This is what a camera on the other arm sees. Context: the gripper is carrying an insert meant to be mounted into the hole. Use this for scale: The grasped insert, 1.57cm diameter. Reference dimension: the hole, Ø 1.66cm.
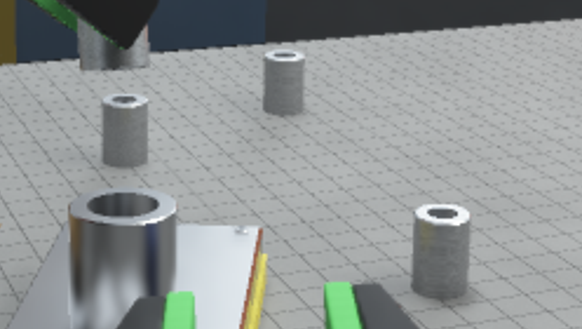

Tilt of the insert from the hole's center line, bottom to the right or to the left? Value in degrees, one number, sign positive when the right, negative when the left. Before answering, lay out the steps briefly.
Bottom at (115, 69)
10 mm back along its center line: (112, 25)
If it were straight, that would be at (115, 26)
The difference has a component of 3.0 px to the left
At about 4.47 px/mm, that's 3.0 / 4.47 = 0.7 mm
Its back end leans asin(0.7 / 10) = 4° that way, so its bottom points to the right
Final answer: +4
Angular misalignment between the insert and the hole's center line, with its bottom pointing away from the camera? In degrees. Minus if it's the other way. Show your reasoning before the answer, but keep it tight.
If it were straight, the insert would be seen about 75° from end-on
It's seen about 92° from end-on
Its back end leans 92 - 75 = 17° further from the camera, so its bottom points nearer to the camera
Final answer: -17
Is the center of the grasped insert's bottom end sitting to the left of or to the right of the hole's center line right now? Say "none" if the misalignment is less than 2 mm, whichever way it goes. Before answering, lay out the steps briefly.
Bottom at (115, 69), hole at (123, 204)
Gap along the axis ≈ 32.1 mm
Pushed straight in, it lands at (116, 203)
Its miss has a component of 6.4 px to the left
Scale that way ≈ 4.37 px/mm
Offset = 6.4 / 4.37 = 1.5 mm
Final answer: none
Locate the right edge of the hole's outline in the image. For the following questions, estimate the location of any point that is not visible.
(159, 204)
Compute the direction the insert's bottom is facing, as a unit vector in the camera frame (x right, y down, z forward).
[0.08, 0.99, -0.06]
